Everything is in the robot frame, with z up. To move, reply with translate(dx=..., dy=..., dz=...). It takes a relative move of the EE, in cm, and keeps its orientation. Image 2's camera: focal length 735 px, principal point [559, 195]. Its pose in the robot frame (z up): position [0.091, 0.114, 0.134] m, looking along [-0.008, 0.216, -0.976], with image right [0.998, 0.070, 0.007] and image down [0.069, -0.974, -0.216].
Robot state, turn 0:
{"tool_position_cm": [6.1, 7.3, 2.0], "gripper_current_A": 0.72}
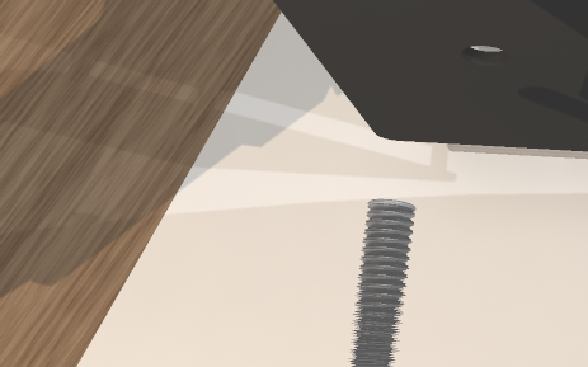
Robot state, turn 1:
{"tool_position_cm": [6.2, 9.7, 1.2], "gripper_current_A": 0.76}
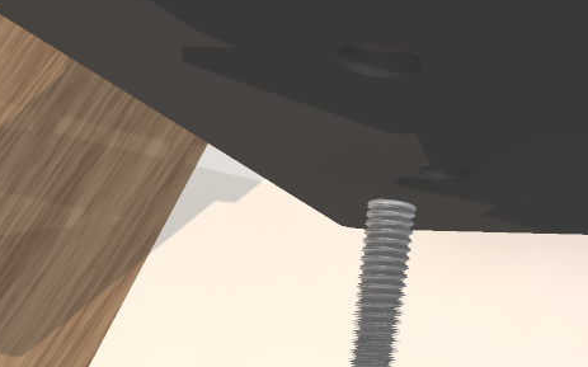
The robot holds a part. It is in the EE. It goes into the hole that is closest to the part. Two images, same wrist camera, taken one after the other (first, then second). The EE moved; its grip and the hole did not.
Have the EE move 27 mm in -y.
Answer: translate(dx=0.0, dy=-2.7, dz=0.0)
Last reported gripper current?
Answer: 0.76 A
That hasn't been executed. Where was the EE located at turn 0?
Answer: [6.1, 7.3, 2.0]
